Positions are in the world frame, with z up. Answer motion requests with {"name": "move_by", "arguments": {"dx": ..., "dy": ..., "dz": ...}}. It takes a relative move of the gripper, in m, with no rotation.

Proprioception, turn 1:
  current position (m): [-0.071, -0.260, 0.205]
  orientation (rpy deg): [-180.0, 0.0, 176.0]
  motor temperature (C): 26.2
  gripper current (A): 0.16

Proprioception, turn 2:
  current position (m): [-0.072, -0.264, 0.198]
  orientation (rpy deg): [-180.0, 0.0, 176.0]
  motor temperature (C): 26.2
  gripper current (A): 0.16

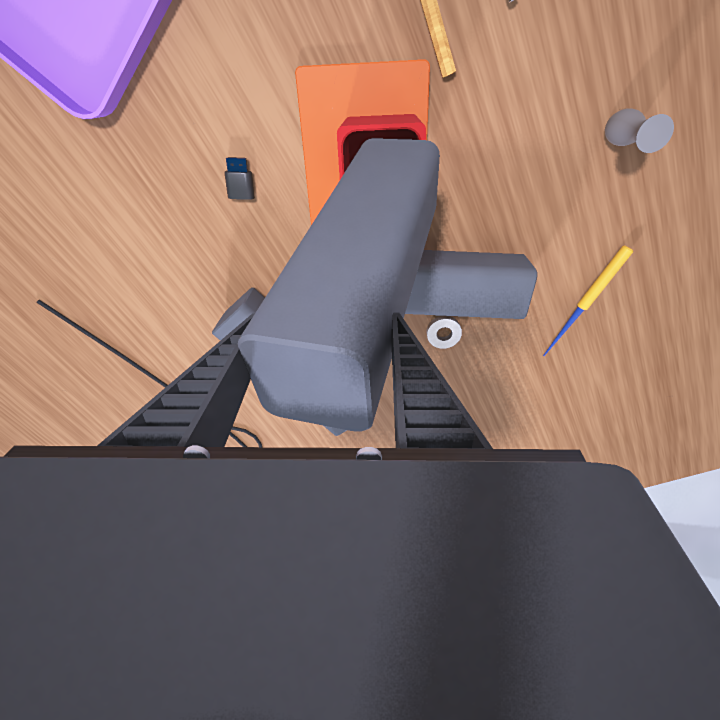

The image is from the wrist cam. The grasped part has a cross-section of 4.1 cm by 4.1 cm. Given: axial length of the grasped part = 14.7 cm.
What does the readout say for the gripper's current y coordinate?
-0.264 m

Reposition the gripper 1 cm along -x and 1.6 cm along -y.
{"name": "move_by", "arguments": {"dx": -0.010, "dy": -0.016, "dz": 0.000}}
